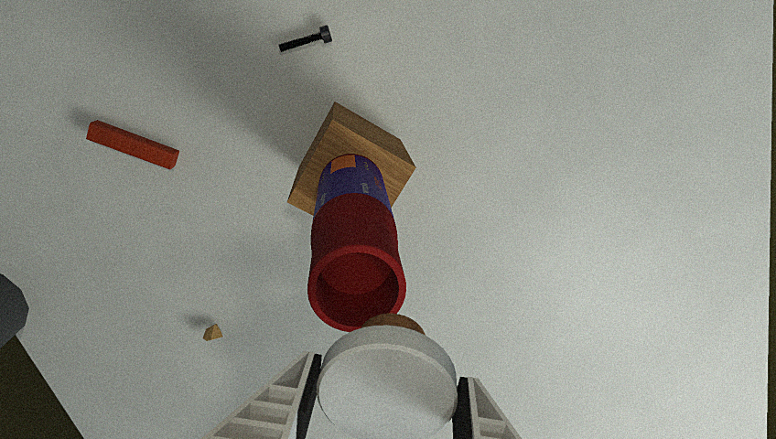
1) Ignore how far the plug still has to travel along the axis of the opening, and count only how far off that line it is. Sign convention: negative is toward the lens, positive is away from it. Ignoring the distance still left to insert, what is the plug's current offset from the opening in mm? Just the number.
11.8
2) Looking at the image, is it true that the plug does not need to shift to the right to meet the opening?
Yes
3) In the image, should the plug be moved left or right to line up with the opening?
Left
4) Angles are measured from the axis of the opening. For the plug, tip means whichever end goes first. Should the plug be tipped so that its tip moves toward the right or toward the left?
Its tip should move toward the left.
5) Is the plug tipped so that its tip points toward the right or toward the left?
Its tip points toward the right.
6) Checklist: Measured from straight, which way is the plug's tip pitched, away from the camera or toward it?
The tip is pitched 7° toward the camera.
